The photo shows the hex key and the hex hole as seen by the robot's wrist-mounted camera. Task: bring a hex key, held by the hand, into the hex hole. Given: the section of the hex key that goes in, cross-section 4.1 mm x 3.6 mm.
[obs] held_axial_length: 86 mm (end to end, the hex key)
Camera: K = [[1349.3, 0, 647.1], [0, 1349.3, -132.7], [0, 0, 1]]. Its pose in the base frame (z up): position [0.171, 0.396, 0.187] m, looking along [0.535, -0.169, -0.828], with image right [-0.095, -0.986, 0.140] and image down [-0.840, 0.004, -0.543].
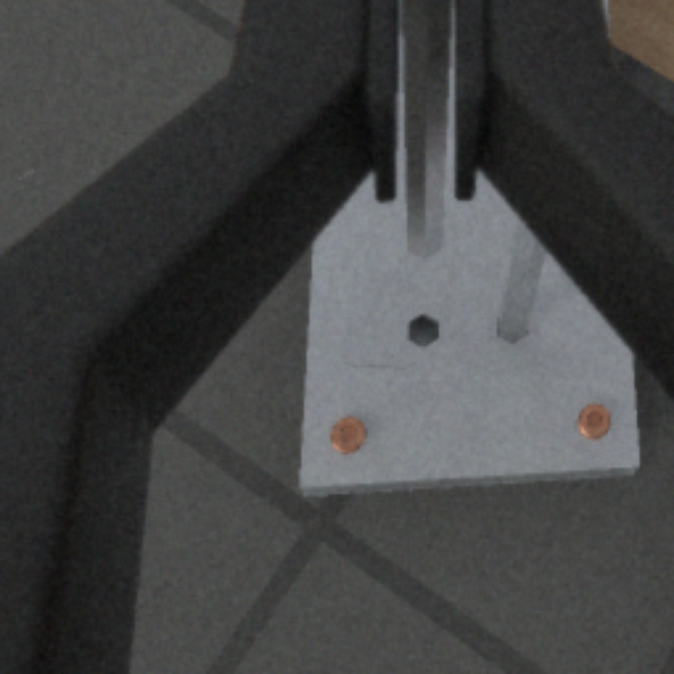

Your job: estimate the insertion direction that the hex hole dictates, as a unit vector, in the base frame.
[0.00, 0.00, -1.00]
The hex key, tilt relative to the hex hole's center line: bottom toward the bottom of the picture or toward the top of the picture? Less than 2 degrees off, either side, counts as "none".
none
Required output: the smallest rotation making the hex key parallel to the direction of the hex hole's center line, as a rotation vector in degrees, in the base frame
[0, 0, 0]
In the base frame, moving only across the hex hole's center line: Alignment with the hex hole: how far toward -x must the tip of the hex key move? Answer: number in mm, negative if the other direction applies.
0.0
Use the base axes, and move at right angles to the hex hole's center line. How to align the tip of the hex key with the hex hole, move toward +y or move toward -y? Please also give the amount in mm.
+y, 0.1 mm
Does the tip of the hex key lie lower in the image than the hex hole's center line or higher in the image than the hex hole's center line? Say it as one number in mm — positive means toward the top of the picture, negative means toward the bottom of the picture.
0.0
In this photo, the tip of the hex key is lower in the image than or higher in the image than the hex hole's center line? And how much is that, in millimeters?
0.0 mm
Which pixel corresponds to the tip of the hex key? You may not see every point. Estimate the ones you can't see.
[424, 241]
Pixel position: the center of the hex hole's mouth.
[423, 330]
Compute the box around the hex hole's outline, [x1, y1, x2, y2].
[408, 314, 438, 347]
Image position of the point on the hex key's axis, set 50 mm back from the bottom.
[427, 33]
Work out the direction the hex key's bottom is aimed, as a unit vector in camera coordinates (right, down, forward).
[-0.14, 0.54, 0.83]
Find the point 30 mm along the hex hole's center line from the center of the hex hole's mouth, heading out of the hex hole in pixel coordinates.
[423, 260]
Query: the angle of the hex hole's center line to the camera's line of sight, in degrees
14 degrees
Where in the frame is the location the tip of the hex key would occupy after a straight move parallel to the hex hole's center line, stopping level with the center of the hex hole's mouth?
[423, 330]
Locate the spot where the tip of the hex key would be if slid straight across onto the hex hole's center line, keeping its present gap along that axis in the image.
[424, 241]
